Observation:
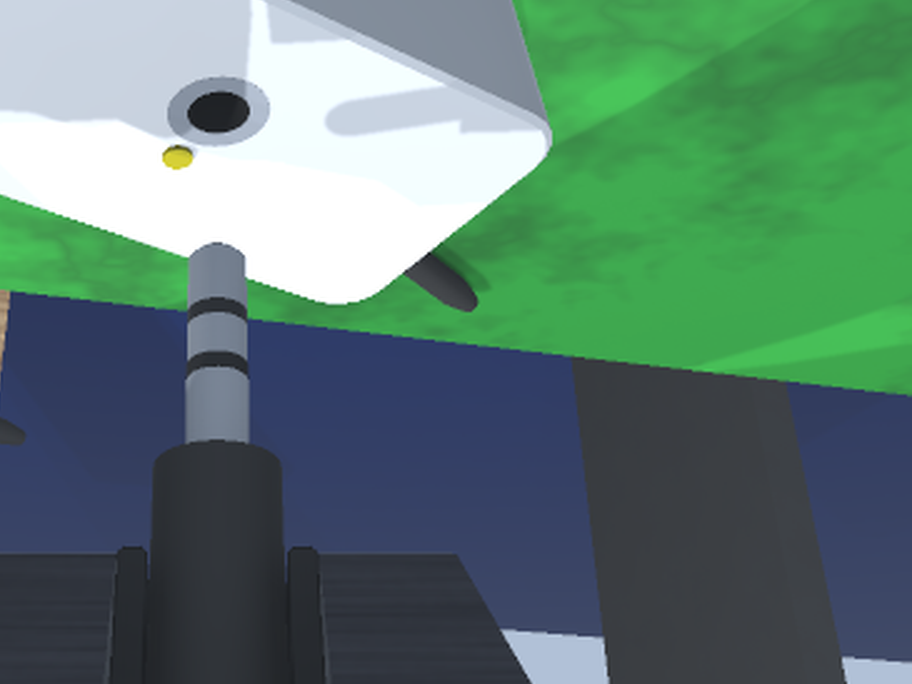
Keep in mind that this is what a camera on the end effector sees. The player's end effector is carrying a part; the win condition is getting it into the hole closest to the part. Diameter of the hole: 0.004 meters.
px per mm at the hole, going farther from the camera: 10.6
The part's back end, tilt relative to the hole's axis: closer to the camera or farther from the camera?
farther
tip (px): (217, 253)
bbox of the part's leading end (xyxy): [197, 242, 237, 264]
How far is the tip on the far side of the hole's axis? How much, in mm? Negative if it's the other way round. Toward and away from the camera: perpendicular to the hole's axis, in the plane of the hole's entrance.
3
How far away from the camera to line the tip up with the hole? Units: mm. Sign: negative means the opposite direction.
-3
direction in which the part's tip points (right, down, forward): [0.00, -0.79, 0.61]
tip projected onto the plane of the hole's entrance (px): (208, 142)
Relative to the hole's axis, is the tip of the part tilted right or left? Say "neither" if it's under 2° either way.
right
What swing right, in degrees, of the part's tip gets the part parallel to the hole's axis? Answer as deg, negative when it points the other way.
-4.0
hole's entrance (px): (218, 112)
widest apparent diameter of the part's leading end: 40 px
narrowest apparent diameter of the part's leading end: 22 px
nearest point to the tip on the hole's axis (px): (229, 224)
